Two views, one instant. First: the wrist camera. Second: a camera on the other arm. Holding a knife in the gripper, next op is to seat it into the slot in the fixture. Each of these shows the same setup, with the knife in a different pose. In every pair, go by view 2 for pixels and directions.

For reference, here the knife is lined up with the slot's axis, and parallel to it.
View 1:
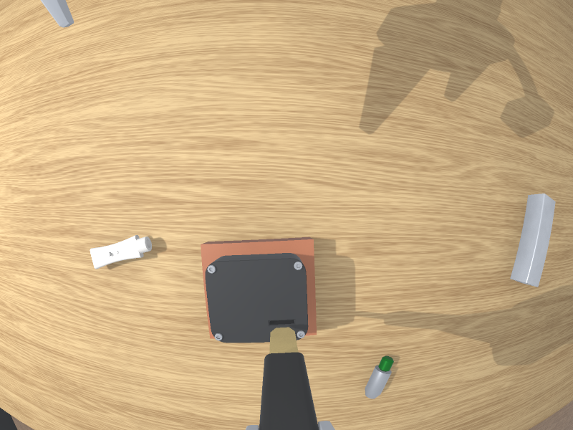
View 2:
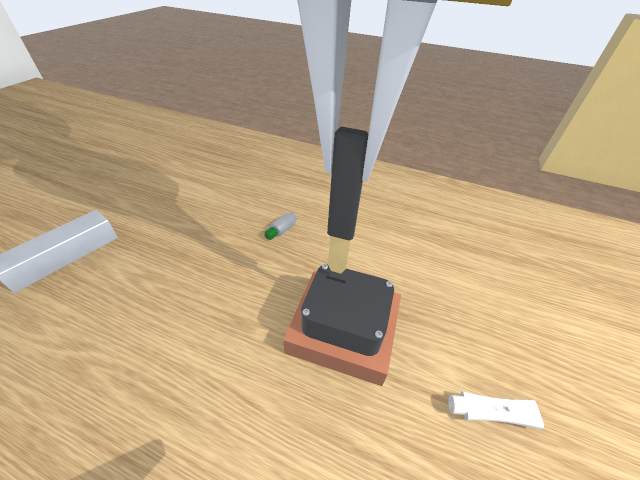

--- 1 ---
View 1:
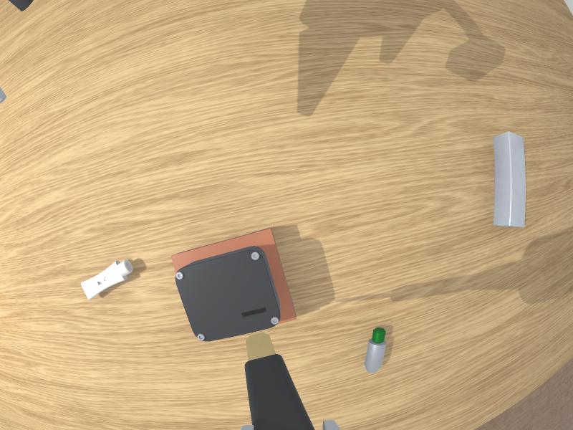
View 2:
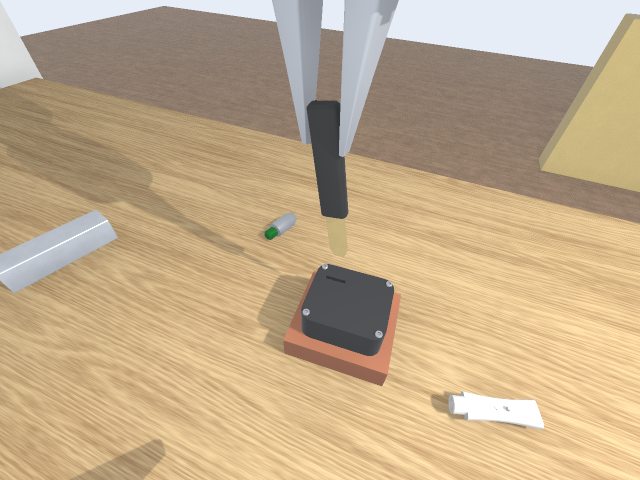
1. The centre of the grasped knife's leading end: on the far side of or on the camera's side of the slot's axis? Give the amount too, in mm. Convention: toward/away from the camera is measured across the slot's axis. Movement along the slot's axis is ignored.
8.7 mm to the far side
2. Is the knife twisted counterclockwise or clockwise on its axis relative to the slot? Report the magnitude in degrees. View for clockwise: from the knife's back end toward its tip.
3.1 degrees clockwise
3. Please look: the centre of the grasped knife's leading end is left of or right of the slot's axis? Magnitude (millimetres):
1.1 mm right
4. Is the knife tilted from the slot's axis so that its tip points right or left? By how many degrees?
9.1 degrees right
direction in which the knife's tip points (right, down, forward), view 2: [0.12, 0.74, 0.67]

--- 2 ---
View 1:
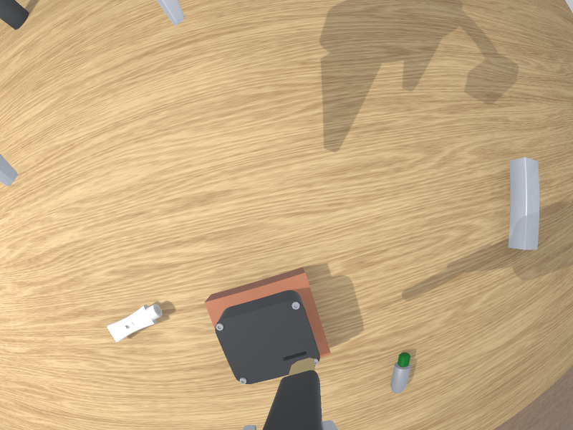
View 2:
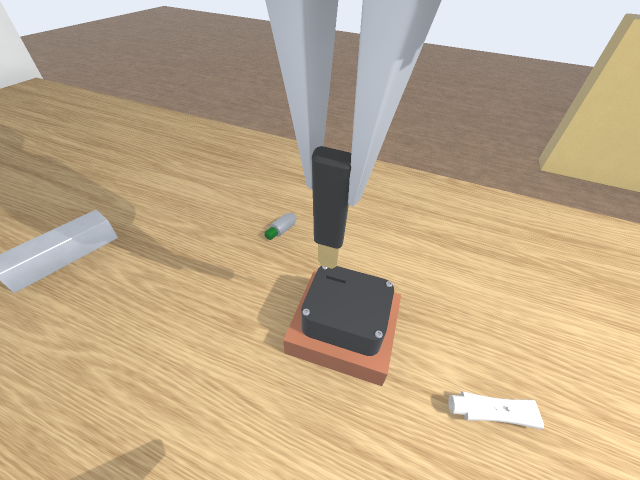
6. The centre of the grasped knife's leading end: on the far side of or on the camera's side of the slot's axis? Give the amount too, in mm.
6.1 mm to the camera's side
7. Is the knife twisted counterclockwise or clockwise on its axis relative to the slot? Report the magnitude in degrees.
0.8 degrees counterclockwise
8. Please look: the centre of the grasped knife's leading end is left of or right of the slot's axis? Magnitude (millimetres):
8.2 mm left
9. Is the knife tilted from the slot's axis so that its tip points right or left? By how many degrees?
0.2 degrees right
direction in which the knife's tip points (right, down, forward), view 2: [0.00, 0.49, 0.87]

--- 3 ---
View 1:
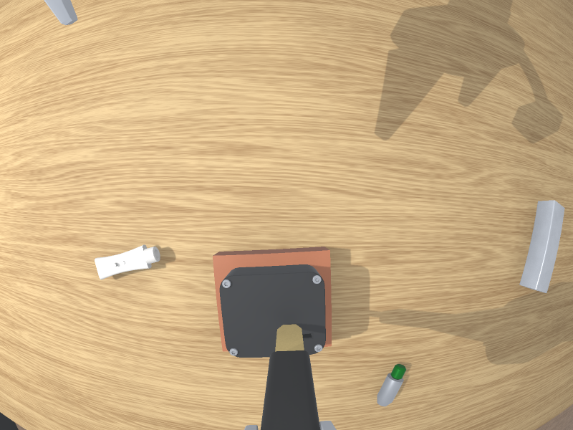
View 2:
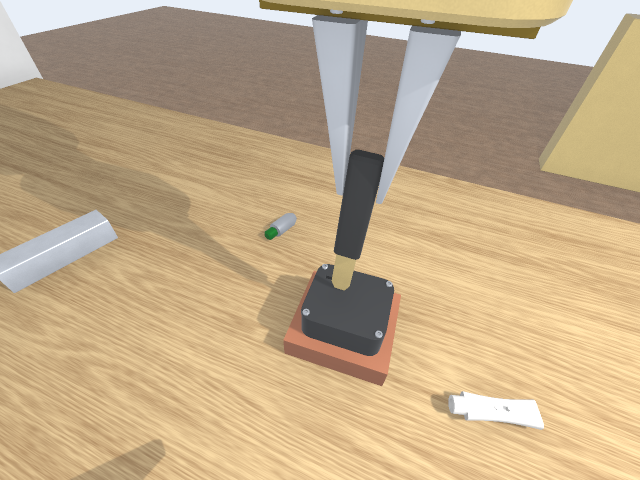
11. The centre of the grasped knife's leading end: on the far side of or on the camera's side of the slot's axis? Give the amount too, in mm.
11.7 mm to the camera's side
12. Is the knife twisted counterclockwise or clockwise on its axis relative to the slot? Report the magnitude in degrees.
0.0 degrees
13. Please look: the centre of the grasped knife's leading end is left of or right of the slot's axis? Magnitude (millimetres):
4.7 mm right
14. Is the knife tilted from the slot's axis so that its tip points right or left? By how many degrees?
2.5 degrees left
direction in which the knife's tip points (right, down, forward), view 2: [-0.08, 0.70, 0.71]

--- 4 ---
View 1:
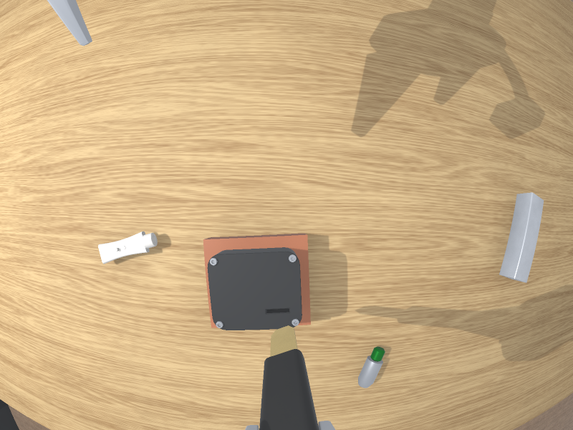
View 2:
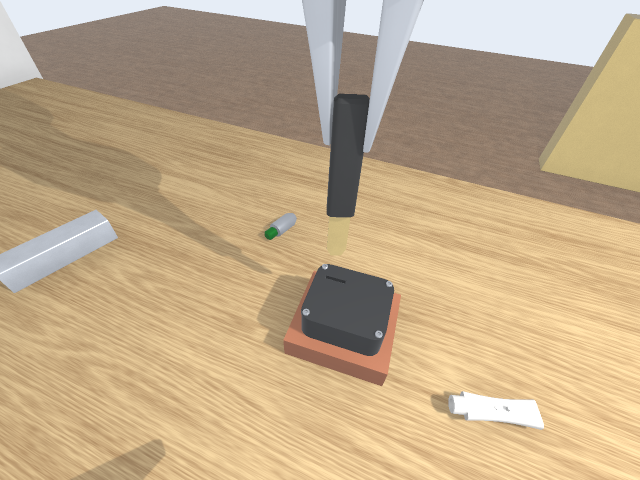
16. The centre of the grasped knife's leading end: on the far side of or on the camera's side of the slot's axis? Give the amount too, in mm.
3.0 mm to the far side
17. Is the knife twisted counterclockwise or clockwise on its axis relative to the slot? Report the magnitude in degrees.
17.9 degrees counterclockwise
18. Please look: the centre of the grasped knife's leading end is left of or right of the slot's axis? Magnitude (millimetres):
2.1 mm left
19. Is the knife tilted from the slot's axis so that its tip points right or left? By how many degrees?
0.0 degrees
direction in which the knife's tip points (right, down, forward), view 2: [-0.04, 0.70, 0.71]

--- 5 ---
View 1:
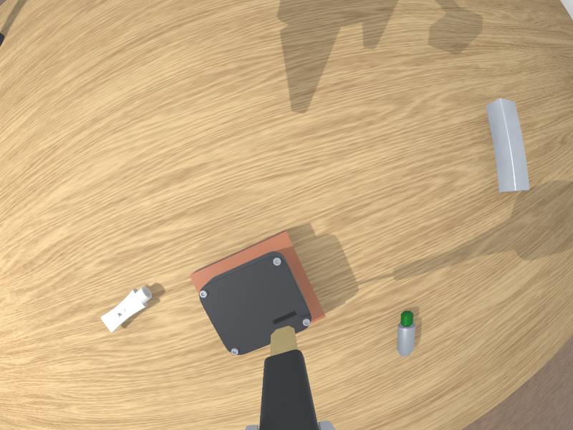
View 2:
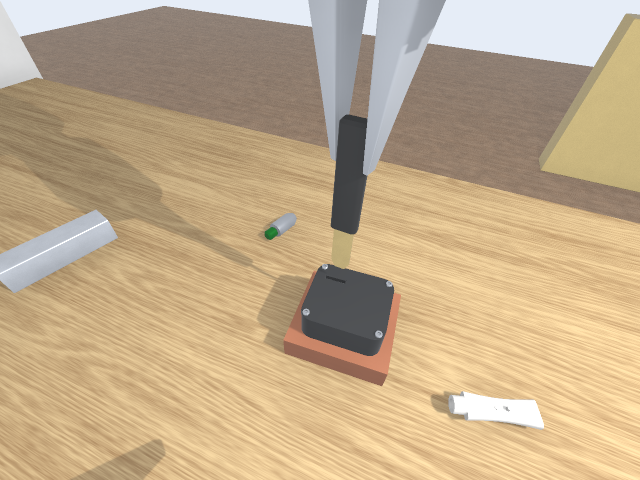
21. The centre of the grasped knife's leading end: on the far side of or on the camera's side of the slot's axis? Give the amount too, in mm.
0.7 mm to the camera's side
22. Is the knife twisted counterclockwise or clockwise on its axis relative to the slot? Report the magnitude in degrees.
6.7 degrees clockwise
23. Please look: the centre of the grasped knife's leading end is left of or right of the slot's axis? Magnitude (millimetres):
2.2 mm right
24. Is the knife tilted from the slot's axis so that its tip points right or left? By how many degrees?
0.0 degrees
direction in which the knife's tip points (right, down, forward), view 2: [-0.04, 0.70, 0.71]
